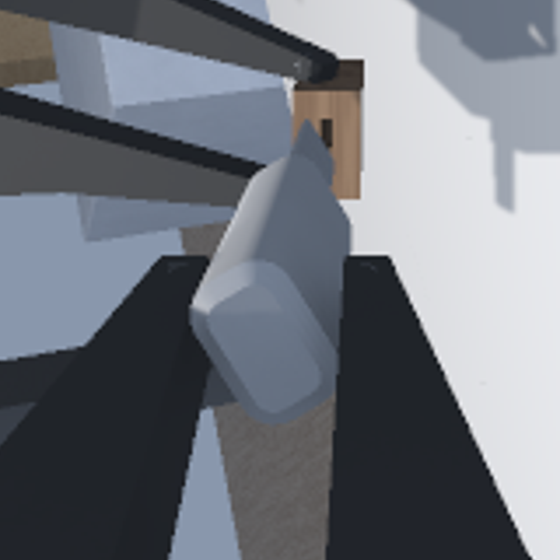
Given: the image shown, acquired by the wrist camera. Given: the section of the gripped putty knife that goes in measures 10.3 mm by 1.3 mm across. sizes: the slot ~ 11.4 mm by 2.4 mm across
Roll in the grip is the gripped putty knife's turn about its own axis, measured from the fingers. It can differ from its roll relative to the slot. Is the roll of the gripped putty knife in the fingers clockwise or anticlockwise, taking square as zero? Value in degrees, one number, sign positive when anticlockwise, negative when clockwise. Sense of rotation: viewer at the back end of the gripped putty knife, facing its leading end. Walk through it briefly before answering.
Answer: Across its leading end, its midline runs from (306, 118) to (332, 160)
Square in the fingers, that would run from (319, 115) to (319, 163)
So it's rolled about 32° anticlockwise
Answer: 32

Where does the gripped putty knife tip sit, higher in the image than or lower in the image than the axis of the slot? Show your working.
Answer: Leading end at (319, 139), slot at (325, 145)
Gap along the axis ≈ 14.4 mm
Pushed straight in, it lands at (322, 128)
Its miss has a component of 16.8 px toward the top of the picture
Scale that way ≈ 4.73 px/mm
Offset = 16.8 / 4.73 = 3.6 mm
Answer: Higher

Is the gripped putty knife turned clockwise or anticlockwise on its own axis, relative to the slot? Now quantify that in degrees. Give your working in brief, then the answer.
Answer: Across its leading end, its midline runs from (306, 118) to (332, 160)
Matched to the slot, that would run from (319, 115) to (319, 163)
So it's rolled about 32° anticlockwise
Answer: 32° anticlockwise

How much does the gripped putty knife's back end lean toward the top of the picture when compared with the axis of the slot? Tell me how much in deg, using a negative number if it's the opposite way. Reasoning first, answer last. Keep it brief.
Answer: Leading end at (319, 139)
50 mm back along its center line: (306, 188)
If it were straight, that would be at (306, 188)
The difference has a component of 0.0 px toward the top of the picture
At about 6.08 px/mm, that's 0.0 / 6.08 = 0.0 mm
Its back end leans asin(0.0 / 50) = 0° that way
Answer: 0

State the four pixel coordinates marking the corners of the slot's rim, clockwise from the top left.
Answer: (320, 118), (331, 118), (331, 172), (320, 172)

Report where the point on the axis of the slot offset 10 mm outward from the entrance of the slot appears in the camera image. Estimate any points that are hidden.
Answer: (324, 153)

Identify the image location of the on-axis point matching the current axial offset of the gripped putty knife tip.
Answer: (323, 157)
